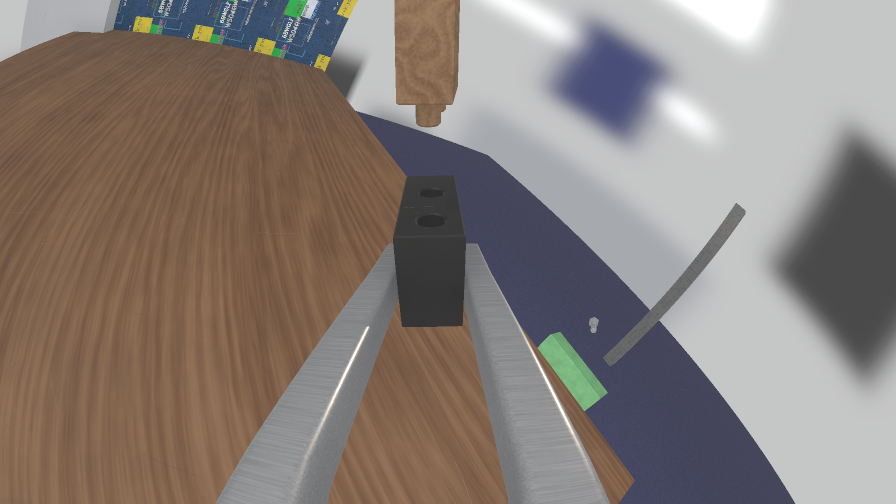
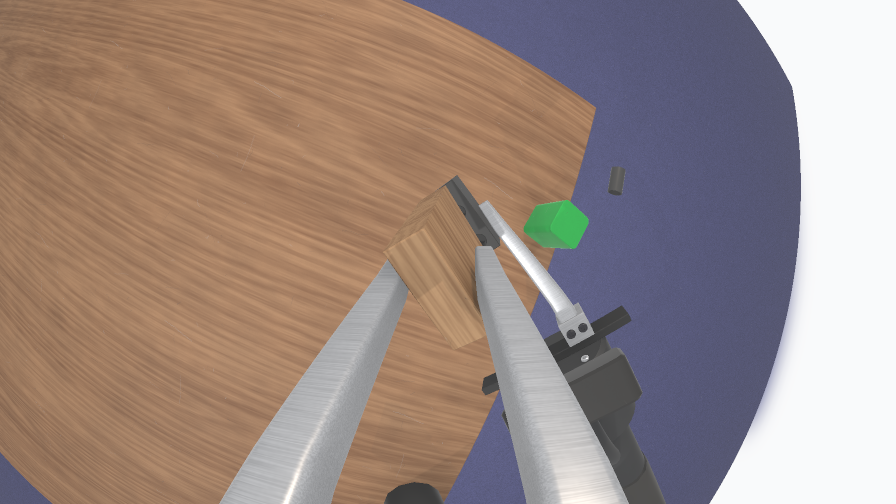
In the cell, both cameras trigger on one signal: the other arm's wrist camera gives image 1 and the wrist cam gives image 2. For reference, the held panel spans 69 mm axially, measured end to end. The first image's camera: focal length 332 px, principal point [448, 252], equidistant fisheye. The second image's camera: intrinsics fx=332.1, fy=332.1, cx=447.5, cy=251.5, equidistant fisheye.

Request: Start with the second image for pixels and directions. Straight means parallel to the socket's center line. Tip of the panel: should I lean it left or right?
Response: Right.

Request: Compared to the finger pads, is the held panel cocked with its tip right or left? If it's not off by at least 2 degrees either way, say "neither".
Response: right

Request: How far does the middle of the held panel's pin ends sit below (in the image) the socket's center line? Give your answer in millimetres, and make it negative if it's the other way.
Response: -7.6

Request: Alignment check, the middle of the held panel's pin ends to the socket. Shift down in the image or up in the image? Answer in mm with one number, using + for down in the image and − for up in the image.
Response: 7.6

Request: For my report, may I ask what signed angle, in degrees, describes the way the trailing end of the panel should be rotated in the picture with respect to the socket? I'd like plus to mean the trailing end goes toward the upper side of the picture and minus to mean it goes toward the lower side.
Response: +3°

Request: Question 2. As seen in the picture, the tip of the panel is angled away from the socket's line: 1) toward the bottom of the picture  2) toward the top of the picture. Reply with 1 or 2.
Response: 2

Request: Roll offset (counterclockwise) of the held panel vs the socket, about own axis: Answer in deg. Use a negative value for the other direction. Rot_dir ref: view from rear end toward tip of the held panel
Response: -6

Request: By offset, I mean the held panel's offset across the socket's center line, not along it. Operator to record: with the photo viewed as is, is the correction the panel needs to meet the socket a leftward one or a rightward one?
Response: Rightward

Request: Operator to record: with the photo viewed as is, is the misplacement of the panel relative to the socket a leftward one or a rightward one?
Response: Leftward

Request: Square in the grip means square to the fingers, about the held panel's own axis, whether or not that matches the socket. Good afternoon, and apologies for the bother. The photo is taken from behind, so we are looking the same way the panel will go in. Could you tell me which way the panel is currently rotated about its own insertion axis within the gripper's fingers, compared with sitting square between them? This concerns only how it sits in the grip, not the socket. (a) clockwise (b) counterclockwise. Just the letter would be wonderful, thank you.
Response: b

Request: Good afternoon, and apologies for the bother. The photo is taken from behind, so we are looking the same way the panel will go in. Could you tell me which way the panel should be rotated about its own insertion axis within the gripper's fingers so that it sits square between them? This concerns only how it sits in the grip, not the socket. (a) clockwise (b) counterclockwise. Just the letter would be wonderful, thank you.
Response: a
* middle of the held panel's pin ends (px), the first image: [432, 117]
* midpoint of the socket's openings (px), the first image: [431, 204]
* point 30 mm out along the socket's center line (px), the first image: [429, 89]
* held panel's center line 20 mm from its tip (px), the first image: [432, 44]
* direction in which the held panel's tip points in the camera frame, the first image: [-0.02, 0.82, 0.58]
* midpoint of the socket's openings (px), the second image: [468, 227]
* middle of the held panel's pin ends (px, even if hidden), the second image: [454, 221]
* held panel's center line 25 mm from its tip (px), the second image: [451, 239]
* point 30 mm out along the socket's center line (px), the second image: [464, 243]
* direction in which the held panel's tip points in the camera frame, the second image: [0.07, -0.35, 0.93]
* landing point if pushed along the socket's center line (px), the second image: [459, 212]
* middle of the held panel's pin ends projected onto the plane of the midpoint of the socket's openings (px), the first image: [433, 192]
